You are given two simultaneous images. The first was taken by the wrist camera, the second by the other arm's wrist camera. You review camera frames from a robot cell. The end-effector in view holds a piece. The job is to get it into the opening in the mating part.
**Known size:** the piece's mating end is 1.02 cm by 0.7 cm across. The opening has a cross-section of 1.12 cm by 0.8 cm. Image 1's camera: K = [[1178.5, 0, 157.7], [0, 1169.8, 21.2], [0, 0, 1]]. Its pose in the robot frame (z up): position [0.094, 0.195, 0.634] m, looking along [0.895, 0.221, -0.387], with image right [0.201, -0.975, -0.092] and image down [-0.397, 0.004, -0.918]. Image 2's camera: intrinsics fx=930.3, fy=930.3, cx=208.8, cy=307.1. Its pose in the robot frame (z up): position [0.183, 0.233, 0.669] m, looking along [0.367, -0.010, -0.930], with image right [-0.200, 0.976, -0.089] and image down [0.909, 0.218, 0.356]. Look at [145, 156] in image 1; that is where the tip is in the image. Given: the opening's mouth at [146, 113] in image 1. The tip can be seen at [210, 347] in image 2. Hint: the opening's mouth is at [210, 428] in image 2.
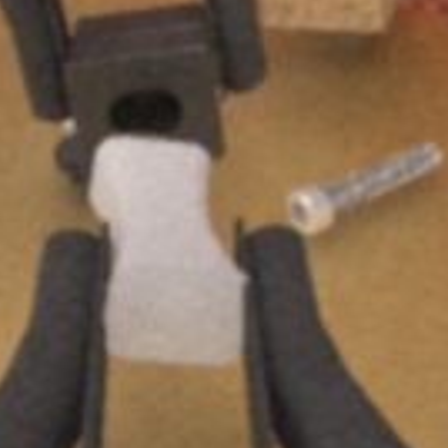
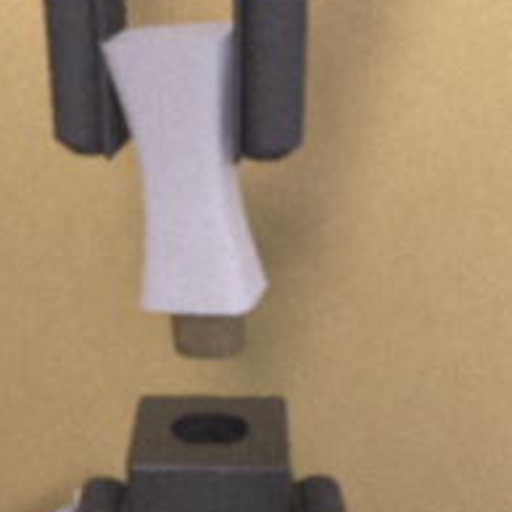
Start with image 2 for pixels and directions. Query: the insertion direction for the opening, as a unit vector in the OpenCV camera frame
[0.01, 0.90, 0.43]
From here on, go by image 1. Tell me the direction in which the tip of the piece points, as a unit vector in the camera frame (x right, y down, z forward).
[-0.09, -0.30, 0.95]
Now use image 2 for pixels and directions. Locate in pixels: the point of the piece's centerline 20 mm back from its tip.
[193, 209]
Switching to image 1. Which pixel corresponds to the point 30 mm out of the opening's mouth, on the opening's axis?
[142, 205]
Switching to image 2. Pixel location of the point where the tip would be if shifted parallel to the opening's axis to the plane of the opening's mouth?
[211, 422]
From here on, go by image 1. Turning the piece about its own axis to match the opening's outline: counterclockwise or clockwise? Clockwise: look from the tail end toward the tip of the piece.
counterclockwise
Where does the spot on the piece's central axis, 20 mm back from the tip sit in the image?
[158, 221]
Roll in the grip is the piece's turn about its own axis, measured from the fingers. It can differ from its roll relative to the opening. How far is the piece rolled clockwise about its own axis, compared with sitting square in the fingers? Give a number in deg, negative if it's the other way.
10
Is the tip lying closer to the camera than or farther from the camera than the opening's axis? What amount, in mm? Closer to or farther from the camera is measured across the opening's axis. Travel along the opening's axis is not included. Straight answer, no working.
1 mm farther
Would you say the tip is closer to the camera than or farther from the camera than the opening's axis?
farther
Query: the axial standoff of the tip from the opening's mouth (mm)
12
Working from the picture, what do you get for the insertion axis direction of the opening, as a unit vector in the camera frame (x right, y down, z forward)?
[0.00, -0.32, 0.95]
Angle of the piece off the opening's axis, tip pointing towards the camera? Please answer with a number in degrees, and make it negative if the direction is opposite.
-1
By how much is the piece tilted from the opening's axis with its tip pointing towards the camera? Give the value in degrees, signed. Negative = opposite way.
-1
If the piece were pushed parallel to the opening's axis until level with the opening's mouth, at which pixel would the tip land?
[146, 122]
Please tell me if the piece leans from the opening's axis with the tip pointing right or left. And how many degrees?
6° left
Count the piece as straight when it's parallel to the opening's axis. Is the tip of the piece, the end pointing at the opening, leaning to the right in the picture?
No
